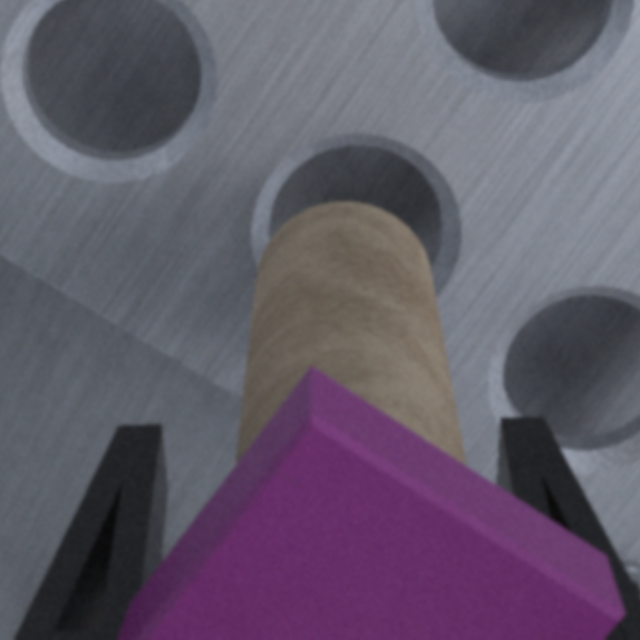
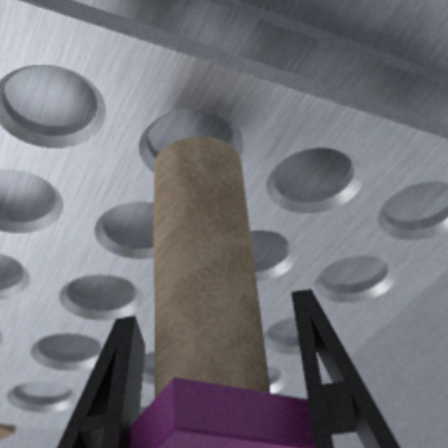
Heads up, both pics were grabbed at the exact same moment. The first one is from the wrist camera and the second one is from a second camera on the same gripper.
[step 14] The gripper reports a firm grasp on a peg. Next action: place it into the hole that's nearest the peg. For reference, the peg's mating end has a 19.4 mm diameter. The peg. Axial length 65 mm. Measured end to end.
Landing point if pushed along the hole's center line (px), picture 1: (342, 255)
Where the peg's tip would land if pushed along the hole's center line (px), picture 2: (196, 139)
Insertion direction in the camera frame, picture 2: [-0.06, -0.70, 0.71]
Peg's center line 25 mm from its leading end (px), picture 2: (204, 261)

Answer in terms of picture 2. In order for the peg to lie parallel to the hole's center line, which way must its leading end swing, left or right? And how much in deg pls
0.2° right
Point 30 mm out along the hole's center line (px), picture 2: (196, 253)
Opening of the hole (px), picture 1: (356, 234)
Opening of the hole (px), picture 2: (191, 147)

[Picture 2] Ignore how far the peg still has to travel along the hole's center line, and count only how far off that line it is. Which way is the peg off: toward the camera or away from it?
Toward the camera, 2.7 mm.

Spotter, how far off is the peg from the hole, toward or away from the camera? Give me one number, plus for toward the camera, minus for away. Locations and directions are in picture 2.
+2.7 mm
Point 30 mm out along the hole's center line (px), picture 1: (365, 346)
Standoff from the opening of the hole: 0.90 cm
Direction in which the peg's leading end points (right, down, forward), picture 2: [-0.07, -0.70, 0.71]

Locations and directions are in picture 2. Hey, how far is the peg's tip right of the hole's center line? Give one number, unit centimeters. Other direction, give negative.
0.13

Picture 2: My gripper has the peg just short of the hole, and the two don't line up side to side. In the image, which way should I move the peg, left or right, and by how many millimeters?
Left, 1.3 mm
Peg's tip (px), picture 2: (198, 167)
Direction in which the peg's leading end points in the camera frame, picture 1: [-0.01, -0.25, 0.97]
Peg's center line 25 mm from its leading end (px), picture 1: (347, 389)
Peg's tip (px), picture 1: (343, 285)

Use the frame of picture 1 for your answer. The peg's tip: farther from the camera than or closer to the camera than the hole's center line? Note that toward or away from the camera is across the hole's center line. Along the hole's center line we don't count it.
Farther

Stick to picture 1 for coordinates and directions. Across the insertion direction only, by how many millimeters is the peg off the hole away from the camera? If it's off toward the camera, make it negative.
+2.4 mm
